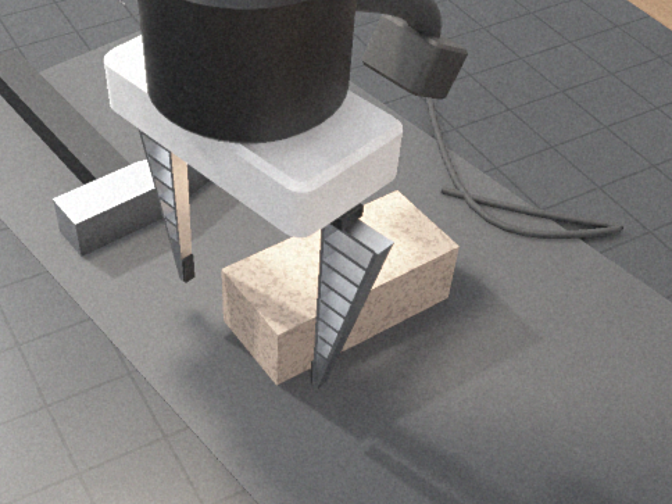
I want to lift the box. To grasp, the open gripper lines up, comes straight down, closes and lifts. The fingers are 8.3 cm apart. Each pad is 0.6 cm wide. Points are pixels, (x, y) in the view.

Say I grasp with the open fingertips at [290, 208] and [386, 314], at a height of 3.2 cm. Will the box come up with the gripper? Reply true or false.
true
